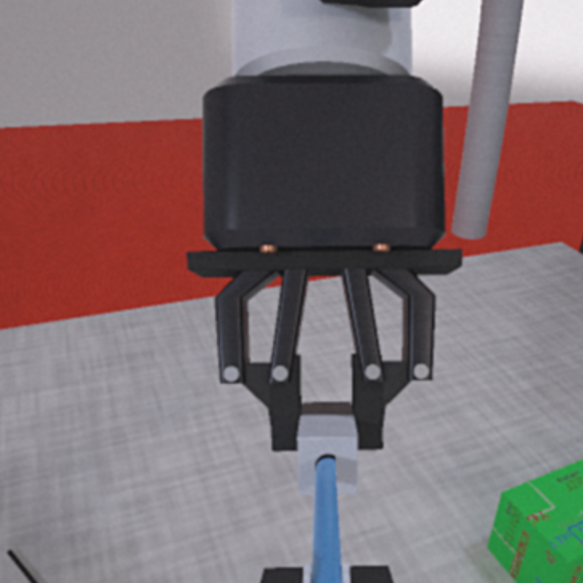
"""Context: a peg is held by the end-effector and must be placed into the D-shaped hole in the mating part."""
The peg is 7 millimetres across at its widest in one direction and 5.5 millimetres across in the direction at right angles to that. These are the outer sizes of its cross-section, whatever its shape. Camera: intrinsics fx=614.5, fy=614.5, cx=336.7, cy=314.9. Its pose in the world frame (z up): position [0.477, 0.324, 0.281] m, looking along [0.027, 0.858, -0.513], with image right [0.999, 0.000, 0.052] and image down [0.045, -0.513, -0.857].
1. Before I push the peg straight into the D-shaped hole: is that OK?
Yes. It's lined up and straight, so push it straight in.
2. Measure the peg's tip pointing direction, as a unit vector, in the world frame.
[0.00, 0.90, -0.44]
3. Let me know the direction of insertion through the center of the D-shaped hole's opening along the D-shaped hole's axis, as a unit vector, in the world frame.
[0.00, 0.90, -0.44]
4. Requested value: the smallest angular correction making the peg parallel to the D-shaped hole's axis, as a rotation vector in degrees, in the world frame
[0, 0, 0]
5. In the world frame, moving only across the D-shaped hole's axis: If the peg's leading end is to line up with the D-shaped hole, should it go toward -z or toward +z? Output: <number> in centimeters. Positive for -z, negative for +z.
0.00
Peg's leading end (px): [328, 470]
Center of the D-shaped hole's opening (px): [327, 466]
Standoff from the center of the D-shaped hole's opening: 0.31 cm
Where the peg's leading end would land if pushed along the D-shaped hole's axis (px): [327, 466]
